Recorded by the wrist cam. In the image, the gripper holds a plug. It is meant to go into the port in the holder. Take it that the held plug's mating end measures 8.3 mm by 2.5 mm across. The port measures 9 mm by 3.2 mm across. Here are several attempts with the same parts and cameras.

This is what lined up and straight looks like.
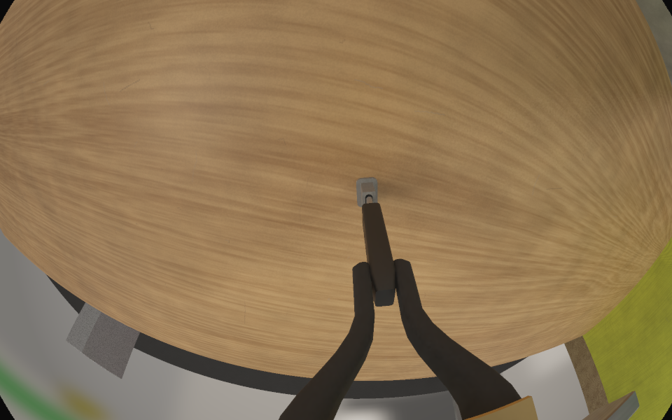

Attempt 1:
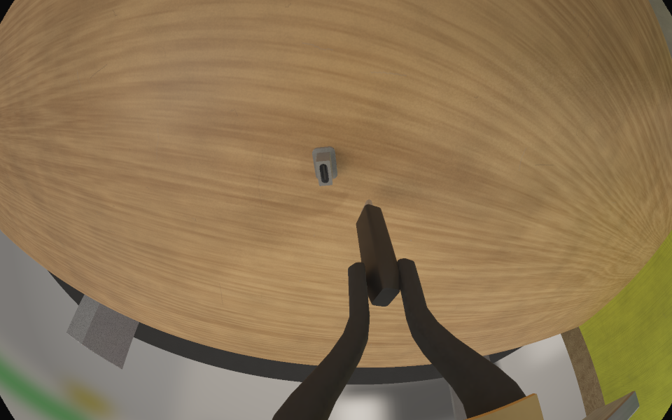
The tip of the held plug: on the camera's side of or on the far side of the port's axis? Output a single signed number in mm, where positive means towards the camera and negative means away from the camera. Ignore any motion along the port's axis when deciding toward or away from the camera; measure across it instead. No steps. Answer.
-16.6
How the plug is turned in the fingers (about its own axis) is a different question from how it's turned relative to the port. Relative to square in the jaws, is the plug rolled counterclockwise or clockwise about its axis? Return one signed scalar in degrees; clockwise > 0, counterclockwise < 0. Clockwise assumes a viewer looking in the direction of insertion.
25
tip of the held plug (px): (366, 207)
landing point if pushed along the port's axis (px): (365, 204)
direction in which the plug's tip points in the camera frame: [-0.03, -0.55, 0.83]

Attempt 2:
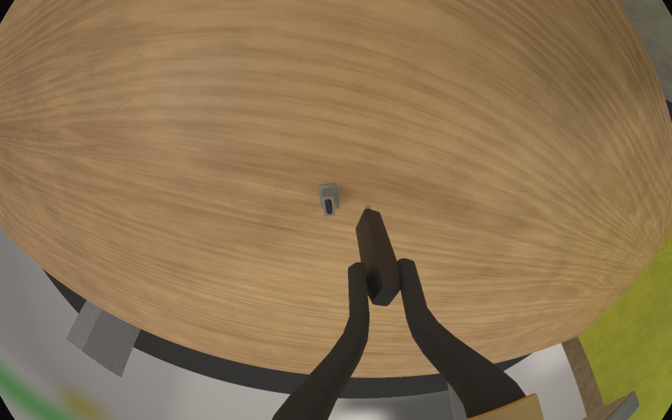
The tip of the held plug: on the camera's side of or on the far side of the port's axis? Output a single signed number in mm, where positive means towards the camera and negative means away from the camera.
3.2
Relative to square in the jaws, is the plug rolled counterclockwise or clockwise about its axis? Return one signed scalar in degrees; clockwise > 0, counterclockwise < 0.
25
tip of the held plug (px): (365, 212)
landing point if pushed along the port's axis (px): (363, 199)
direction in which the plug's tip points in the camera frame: [-0.03, -0.49, 0.87]

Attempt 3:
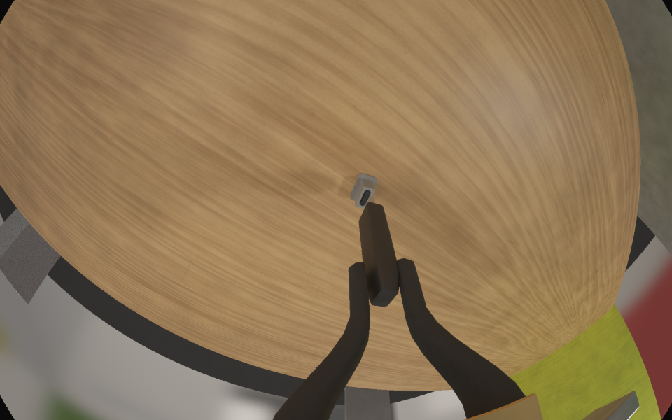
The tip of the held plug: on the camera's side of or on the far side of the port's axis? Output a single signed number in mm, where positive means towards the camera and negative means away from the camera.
1.5
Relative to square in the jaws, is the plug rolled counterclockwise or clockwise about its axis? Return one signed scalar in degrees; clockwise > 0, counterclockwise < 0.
22
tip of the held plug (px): (368, 204)
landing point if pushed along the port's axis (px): (367, 195)
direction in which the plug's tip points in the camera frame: [0.00, -0.58, 0.81]

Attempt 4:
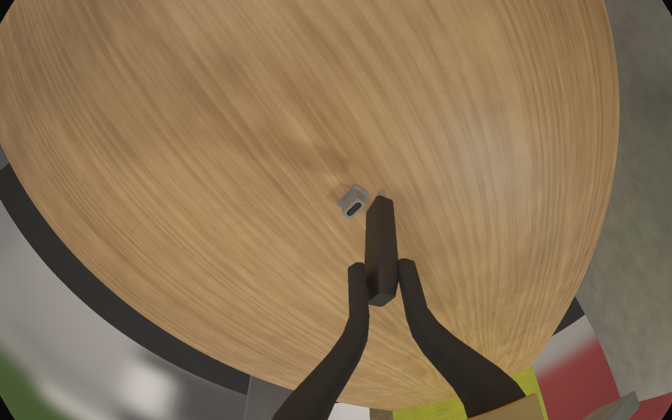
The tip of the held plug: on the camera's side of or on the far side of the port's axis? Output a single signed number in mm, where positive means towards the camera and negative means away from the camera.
9.4
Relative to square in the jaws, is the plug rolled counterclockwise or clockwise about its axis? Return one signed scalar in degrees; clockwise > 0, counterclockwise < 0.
26
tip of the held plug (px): (378, 195)
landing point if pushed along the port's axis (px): (376, 187)
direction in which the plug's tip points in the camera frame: [0.10, -0.68, 0.73]
